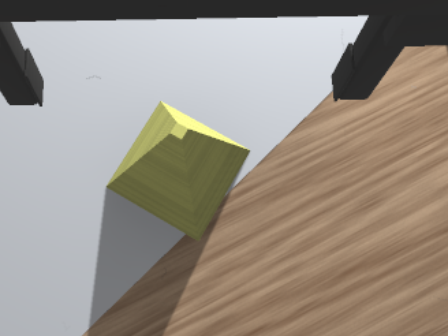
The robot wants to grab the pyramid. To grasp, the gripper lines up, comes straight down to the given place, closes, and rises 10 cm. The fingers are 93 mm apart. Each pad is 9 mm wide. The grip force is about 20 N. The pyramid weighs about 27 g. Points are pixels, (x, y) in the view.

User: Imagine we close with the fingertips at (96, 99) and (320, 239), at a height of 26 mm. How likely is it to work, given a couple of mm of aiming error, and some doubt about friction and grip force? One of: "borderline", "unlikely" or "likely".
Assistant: likely
